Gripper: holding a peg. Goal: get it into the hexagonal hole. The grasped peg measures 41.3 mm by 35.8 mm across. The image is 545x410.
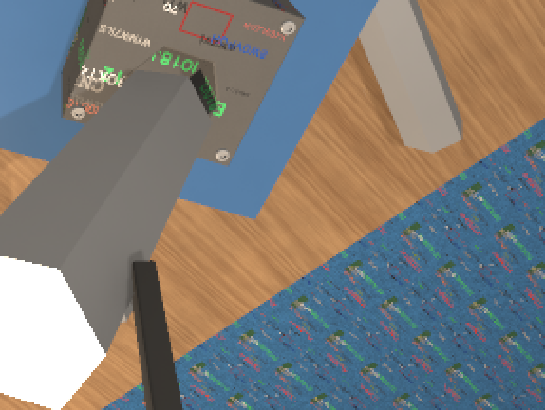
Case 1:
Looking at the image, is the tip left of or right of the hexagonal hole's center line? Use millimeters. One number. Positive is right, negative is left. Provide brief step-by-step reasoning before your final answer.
Tip at (160, 115), hexagonal hole at (171, 94)
Gap along the axis ≈ 16.6 mm
Pushed straight in, it lands at (154, 95)
Its miss has a component of 17.1 px left
Scale that way ≈ 2.39 px/mm
Offset = 17.1 / 2.39 = 7.2 mm
So: -7.2
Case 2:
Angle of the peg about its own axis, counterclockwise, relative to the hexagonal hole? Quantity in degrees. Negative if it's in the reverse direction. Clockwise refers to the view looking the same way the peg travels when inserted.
20
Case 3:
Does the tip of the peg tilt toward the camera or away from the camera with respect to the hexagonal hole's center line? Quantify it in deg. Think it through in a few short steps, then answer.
Tip at (160, 115)
50 mm back along its center line: (123, 169)
If it were straight, that would be at (180, 191)
The difference has a component of 29.2 px toward the camera
At about 2.53 px/mm, that's 29.2 / 2.53 = 11.5 mm
Its tail end leans asin(11.5 / 50) = 13° that way, so its tip points away from the camera
So: away, 13°
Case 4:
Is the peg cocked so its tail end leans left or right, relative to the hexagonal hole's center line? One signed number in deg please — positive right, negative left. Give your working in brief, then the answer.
Tip at (160, 115)
50 mm back along its center line: (123, 169)
If it were straight, that would be at (180, 191)
The difference has a component of 48.5 px left
At about 3.05 px/mm, that's 48.5 / 3.05 = 15.9 mm
Its tail end leans asin(15.9 / 50) = 19° that way, so its tip points right
So: -19
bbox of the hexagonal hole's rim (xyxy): [125, 50, 217, 135]
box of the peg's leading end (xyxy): [113, 70, 209, 159]
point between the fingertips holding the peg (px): (40, 280)
